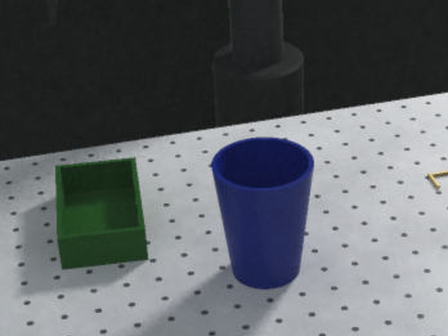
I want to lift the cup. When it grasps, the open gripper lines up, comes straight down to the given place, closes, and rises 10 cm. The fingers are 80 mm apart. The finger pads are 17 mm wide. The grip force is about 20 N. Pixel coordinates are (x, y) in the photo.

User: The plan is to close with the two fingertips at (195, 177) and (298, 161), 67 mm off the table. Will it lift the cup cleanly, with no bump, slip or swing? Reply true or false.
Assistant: false
